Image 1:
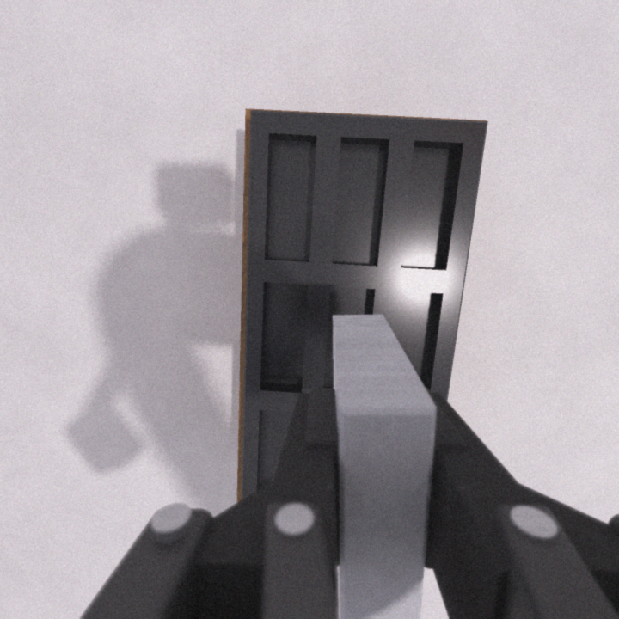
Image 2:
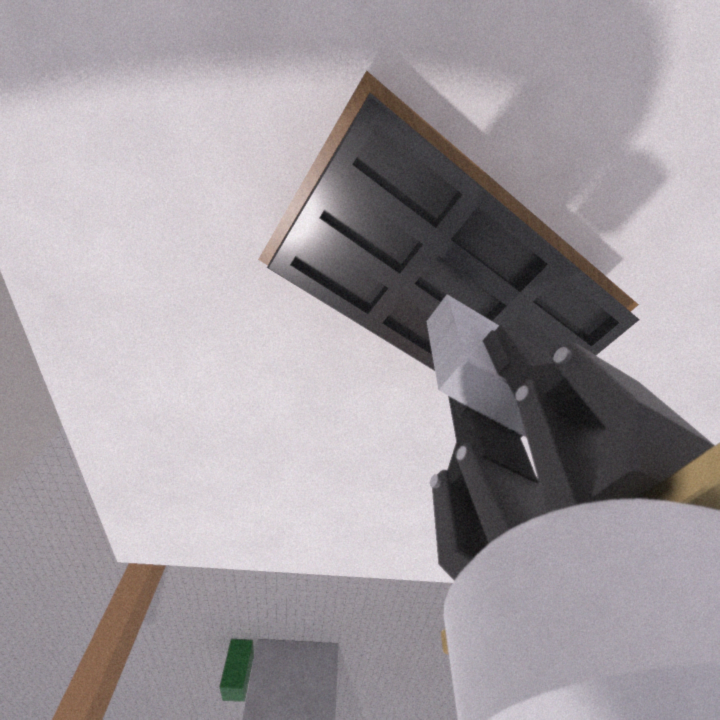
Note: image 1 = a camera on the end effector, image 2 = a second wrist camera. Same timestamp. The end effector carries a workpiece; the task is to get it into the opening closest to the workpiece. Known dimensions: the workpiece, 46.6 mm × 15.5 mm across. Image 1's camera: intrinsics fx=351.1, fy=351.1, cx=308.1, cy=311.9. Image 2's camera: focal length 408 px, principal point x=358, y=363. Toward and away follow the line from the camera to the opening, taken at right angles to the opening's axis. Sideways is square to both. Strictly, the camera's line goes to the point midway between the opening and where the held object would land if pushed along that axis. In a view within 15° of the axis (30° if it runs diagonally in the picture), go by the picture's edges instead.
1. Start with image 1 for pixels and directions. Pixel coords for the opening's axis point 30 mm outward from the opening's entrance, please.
x=353, y=366

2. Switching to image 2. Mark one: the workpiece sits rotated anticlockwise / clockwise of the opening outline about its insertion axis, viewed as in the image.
anticlockwise

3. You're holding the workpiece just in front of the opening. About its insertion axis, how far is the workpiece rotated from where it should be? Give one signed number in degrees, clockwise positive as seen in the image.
-5°

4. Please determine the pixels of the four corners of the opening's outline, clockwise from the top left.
x=437, y=255, x=507, y=305, x=482, y=330, x=414, y=283

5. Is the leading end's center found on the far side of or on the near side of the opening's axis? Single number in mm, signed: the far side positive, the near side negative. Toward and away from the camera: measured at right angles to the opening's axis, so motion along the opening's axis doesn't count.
-0.8

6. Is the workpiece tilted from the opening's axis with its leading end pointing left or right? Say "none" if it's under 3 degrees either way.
none

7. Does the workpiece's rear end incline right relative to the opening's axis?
No

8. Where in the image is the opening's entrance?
x=461, y=295

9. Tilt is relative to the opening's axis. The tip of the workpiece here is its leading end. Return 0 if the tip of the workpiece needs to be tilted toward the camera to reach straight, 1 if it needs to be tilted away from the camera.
0

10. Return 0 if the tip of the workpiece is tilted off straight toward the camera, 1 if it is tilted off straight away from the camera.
1

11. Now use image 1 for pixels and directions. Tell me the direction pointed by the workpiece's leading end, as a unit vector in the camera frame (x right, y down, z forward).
[0.05, -0.27, 0.96]

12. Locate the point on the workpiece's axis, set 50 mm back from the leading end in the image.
x=378, y=499

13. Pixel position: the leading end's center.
x=357, y=381

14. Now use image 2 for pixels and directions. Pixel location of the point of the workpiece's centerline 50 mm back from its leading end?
x=503, y=395

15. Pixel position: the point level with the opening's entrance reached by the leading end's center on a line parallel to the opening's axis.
x=459, y=294

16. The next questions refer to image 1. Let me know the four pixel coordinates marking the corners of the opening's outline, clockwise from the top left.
x=330, y=286, x=375, y=289, x=364, y=398, x=322, y=394

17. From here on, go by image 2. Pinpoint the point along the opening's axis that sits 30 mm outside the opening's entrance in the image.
x=473, y=320

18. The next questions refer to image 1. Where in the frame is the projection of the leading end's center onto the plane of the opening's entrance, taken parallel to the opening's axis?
x=348, y=345

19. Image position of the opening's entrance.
x=348, y=343

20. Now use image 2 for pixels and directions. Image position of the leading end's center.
x=478, y=332

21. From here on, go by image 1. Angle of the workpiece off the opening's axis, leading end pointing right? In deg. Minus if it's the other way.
+1
